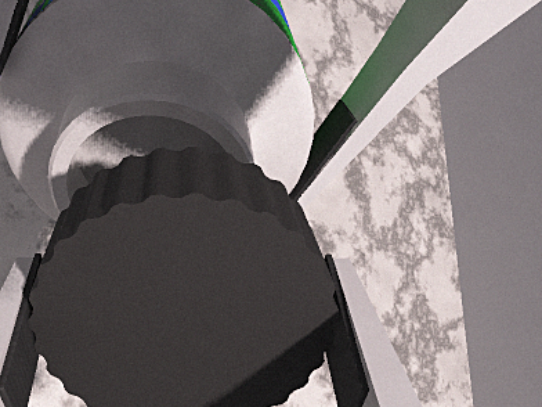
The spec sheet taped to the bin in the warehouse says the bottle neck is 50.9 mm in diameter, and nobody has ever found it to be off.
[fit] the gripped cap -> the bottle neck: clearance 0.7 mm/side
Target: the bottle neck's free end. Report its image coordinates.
(152,192)

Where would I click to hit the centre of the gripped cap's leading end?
(182,272)

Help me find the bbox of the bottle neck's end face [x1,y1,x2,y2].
[51, 100, 252, 263]

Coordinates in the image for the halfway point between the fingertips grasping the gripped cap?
(182,276)

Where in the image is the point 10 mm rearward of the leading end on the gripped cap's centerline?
(182,300)

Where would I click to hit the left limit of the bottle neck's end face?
(52,188)

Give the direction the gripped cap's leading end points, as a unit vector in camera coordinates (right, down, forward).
[0.00, -0.56, 0.83]

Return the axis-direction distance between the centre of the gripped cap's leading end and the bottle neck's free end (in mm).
24

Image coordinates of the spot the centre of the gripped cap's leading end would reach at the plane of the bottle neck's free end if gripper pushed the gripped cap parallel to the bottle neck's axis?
(182,202)

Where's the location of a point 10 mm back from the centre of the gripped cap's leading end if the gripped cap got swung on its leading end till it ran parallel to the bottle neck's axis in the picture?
(182,307)

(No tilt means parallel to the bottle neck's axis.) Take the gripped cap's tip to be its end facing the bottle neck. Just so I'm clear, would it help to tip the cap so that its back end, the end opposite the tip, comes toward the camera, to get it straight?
No

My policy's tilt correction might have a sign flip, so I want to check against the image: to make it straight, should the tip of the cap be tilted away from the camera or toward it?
The tip should be tilted toward the camera.

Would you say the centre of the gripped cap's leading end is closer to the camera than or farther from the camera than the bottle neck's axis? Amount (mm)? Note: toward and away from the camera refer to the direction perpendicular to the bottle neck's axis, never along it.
3 mm farther
